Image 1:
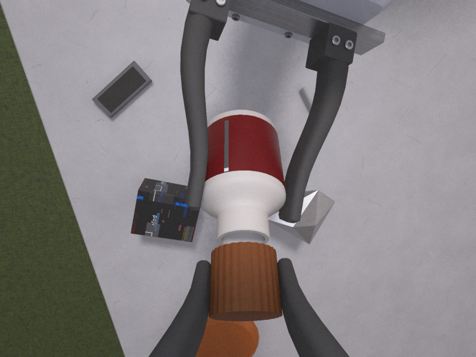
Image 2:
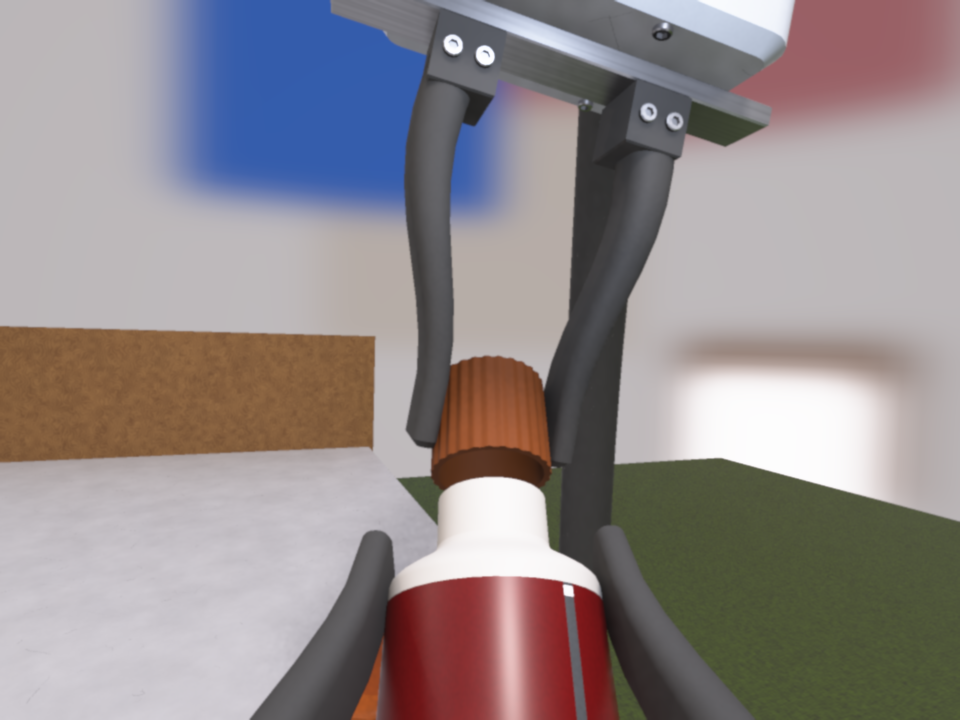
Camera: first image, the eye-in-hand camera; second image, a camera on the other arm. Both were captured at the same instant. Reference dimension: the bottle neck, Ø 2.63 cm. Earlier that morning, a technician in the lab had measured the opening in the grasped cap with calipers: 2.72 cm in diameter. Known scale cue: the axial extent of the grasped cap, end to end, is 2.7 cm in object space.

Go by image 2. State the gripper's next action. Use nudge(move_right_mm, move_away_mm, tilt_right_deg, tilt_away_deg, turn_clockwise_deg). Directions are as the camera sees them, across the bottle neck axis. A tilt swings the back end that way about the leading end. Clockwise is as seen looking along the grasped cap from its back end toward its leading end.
nudge(0.0, 0.0, 0, 0, 0)

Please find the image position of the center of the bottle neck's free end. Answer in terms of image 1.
(243, 240)

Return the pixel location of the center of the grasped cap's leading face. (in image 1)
(243, 253)

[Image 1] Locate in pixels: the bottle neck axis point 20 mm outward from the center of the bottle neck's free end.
(244, 282)

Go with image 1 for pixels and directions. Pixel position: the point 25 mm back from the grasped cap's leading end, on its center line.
(245, 311)

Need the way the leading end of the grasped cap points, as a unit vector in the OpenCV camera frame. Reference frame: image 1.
[-0.02, -0.83, 0.56]

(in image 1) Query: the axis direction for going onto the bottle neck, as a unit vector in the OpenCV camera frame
[-0.02, -0.83, 0.56]

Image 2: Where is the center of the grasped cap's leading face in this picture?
(491, 475)

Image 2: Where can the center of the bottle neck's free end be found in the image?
(491, 500)

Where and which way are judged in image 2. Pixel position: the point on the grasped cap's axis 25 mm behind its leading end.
(489, 395)

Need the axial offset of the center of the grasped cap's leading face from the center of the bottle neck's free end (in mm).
6.6 mm

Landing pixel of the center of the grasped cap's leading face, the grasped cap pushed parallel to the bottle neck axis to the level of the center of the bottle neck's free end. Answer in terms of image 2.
(491, 500)

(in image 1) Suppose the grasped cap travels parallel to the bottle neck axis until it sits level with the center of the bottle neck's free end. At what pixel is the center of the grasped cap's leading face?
(243, 240)

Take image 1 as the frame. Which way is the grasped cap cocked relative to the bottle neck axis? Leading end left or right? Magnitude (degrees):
0°
